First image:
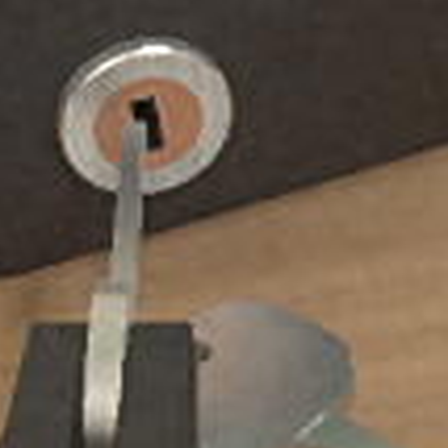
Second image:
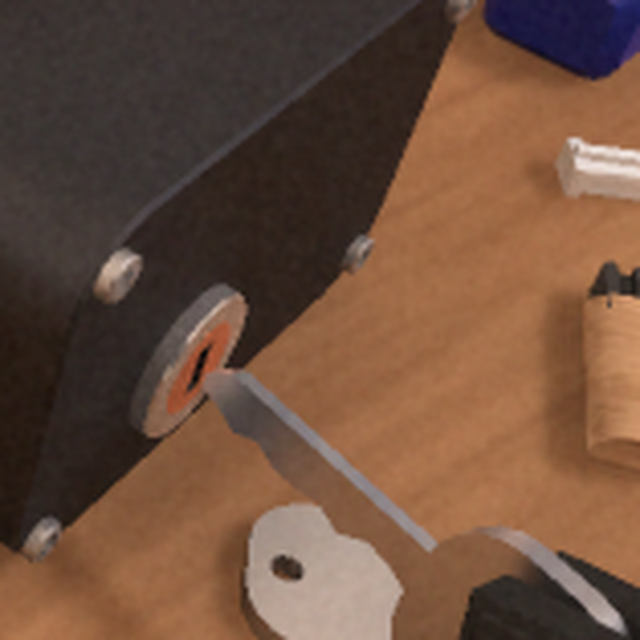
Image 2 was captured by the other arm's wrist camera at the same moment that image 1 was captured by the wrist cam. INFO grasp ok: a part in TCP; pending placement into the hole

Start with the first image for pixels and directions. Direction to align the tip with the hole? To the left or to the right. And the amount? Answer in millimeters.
1.5 mm right

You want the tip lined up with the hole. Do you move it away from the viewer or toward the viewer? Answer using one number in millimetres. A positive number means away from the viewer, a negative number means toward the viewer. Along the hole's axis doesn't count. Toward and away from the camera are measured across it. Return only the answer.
1.4

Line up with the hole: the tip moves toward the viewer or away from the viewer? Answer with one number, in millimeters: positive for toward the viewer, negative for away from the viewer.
-1.4

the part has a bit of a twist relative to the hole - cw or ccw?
cw

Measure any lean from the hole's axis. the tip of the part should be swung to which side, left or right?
left

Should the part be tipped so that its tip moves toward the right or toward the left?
Its tip should move toward the left.
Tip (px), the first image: [136, 131]
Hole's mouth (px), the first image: [148, 124]
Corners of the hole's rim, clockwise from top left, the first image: [129, 102], [153, 95], [166, 146], [143, 154]
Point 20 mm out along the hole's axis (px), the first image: [190, 227]
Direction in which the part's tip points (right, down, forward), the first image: [0.00, -0.67, 0.74]
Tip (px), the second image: [210, 377]
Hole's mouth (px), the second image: [198, 368]
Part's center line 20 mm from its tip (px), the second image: [333, 490]
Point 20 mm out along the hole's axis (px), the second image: [348, 458]
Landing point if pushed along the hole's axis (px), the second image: [193, 367]
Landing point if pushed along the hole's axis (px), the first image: [131, 120]

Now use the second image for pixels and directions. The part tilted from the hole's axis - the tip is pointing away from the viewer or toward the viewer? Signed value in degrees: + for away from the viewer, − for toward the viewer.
11

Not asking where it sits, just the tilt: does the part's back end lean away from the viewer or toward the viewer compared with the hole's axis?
Toward
